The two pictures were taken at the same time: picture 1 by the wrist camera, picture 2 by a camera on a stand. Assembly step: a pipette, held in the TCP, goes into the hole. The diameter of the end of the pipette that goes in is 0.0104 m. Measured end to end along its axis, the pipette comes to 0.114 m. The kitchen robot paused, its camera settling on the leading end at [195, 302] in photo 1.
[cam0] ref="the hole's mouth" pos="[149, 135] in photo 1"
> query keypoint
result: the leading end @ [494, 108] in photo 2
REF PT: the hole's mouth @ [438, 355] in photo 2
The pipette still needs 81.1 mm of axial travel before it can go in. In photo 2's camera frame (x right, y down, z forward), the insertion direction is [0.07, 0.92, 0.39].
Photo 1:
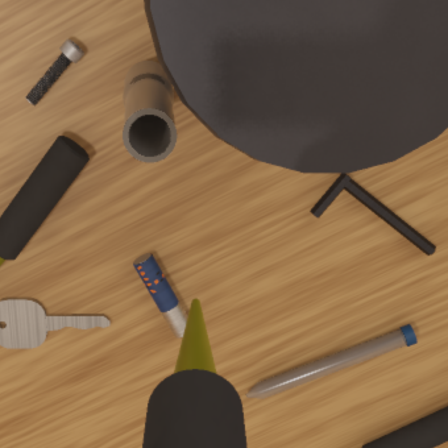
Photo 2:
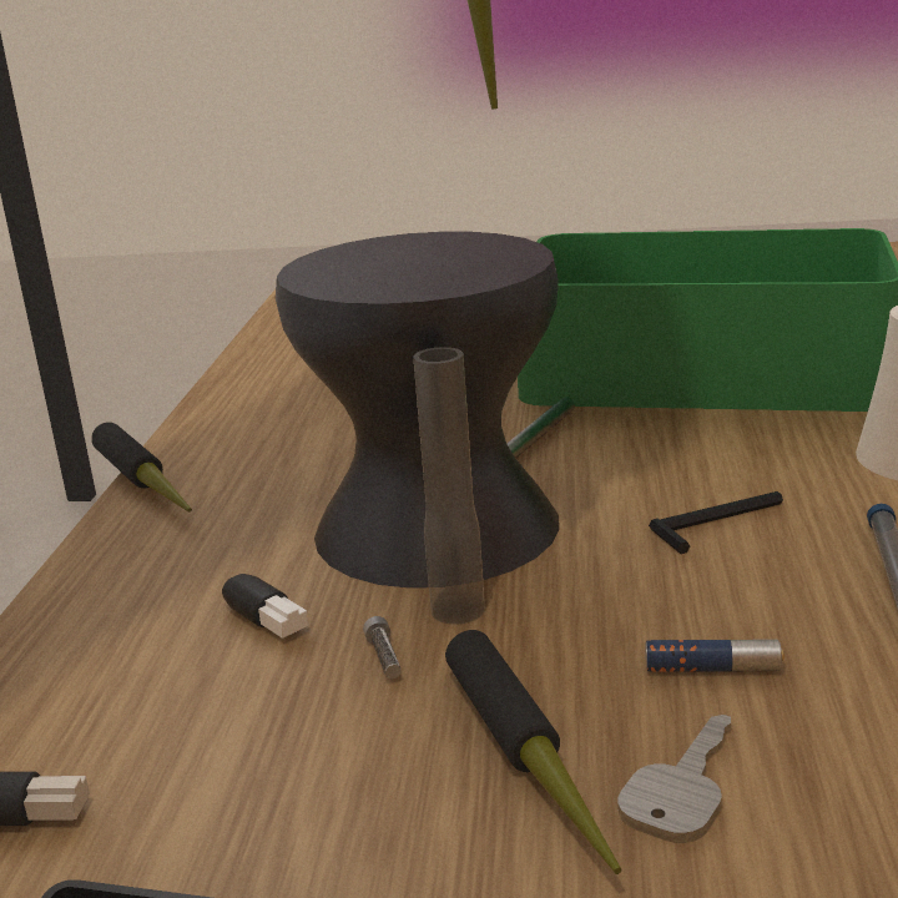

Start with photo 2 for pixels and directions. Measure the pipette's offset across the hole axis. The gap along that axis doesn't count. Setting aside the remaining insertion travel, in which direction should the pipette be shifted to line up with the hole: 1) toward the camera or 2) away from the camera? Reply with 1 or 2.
2
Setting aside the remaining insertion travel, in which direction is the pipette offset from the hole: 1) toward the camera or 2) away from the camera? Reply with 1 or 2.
1
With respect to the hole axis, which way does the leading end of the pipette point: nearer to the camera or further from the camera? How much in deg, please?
0.9° further
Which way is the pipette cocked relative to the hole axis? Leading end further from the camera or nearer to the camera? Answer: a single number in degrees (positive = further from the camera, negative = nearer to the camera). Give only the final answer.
0.9
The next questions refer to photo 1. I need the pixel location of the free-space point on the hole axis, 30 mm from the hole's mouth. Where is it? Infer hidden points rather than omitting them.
[150, 159]
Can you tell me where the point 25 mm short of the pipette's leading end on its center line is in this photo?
[195, 344]
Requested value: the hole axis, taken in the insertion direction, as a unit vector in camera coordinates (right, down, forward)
[-0.06, -0.43, 0.90]
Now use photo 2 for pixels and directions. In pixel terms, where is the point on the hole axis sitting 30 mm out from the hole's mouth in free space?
[431, 270]
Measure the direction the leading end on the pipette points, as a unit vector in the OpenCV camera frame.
[0.16, 0.90, 0.40]
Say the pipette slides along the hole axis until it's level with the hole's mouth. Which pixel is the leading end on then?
[507, 353]
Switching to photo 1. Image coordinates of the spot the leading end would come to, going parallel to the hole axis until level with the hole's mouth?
[181, 202]
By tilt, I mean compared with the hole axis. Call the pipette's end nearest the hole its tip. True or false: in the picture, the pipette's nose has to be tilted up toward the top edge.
True
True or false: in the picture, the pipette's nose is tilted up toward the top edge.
False
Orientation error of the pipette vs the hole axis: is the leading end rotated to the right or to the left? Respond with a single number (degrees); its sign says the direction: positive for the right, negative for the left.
3.6
